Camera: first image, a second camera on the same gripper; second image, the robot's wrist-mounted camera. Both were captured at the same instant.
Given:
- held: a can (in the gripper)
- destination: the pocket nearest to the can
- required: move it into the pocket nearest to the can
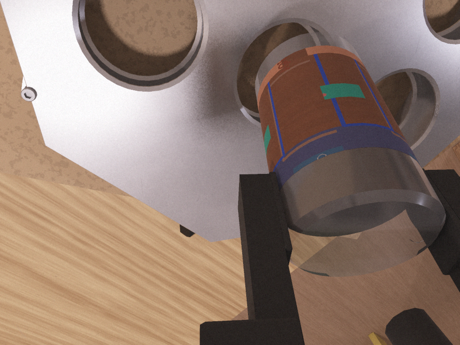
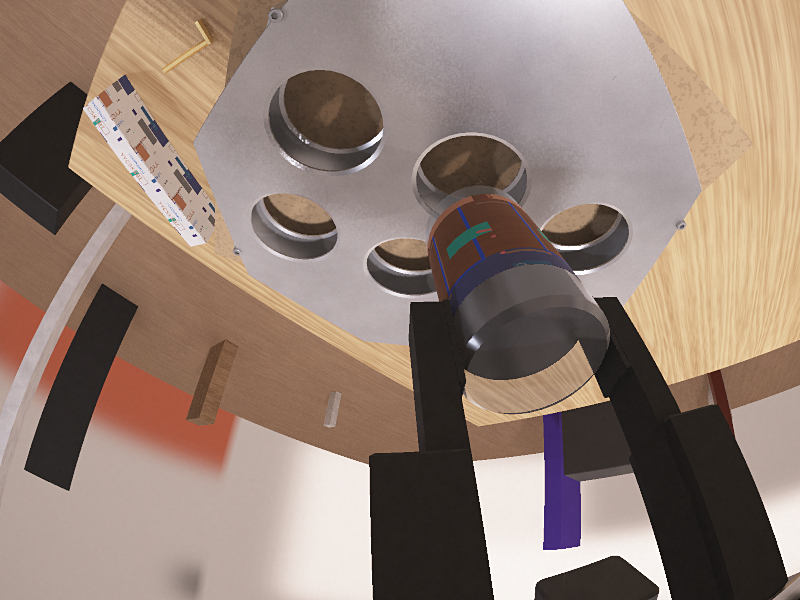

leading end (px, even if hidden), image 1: x=306, y=79
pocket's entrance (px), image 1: x=288, y=79
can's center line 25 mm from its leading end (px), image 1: x=319, y=118
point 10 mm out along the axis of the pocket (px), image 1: x=295, y=84
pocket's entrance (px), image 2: x=471, y=184
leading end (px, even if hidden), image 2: x=475, y=232
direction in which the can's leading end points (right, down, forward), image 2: [-0.06, -0.59, 0.81]
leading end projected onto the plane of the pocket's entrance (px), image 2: x=473, y=195
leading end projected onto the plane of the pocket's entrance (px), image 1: x=285, y=66
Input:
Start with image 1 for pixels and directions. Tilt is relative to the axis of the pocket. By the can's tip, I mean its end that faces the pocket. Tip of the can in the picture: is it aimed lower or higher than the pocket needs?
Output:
higher
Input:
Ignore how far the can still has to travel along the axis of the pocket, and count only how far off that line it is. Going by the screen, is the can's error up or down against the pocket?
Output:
The error is up on the screen.
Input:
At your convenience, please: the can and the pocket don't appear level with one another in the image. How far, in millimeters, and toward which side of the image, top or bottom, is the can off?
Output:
Toward the top, 6.2 mm
